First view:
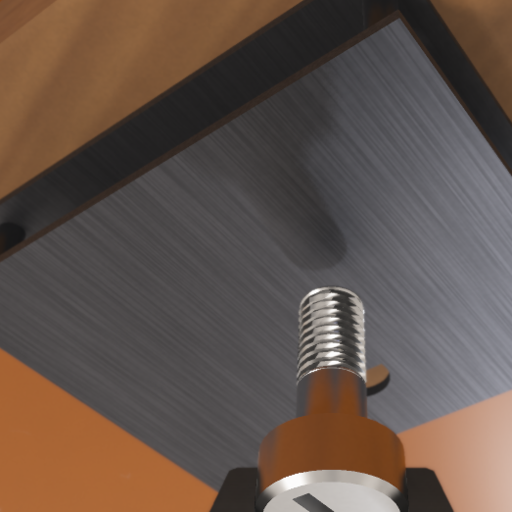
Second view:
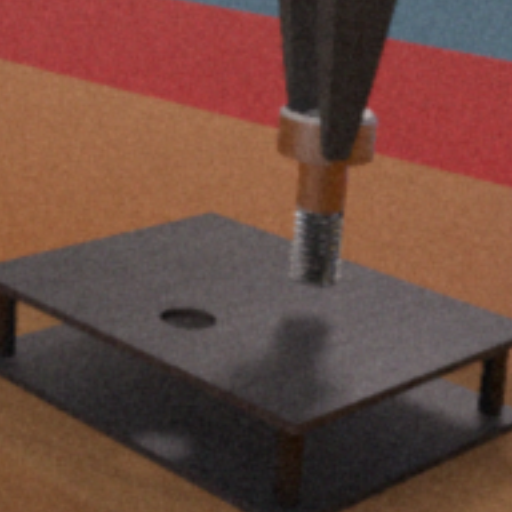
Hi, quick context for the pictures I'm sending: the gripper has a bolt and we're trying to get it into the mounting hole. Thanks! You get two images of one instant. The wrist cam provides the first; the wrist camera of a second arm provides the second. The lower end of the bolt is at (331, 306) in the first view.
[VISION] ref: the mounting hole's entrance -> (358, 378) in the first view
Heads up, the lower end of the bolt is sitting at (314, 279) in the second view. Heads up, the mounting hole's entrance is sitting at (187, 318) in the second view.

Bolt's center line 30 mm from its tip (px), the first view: (331, 481)
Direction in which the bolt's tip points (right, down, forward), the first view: [0.00, -0.71, 0.71]
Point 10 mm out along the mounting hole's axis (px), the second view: (191, 269)
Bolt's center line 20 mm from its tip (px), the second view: (322, 183)
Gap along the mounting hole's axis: 6.7 mm
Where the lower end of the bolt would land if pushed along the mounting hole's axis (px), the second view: (311, 310)
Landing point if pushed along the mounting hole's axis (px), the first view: (331, 274)
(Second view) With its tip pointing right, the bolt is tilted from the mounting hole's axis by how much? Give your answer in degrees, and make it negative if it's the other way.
0
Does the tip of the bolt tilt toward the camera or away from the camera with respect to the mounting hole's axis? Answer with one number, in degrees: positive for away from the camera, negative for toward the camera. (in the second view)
0
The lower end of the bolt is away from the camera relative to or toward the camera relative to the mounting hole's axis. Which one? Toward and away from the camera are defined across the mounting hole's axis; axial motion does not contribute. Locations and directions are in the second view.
Away
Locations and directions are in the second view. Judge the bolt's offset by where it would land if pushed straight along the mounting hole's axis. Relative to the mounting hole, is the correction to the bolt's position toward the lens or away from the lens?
Toward the lens
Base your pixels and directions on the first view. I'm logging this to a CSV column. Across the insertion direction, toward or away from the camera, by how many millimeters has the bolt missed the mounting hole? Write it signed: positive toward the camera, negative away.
26.5
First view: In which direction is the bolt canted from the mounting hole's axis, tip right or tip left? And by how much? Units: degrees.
0°
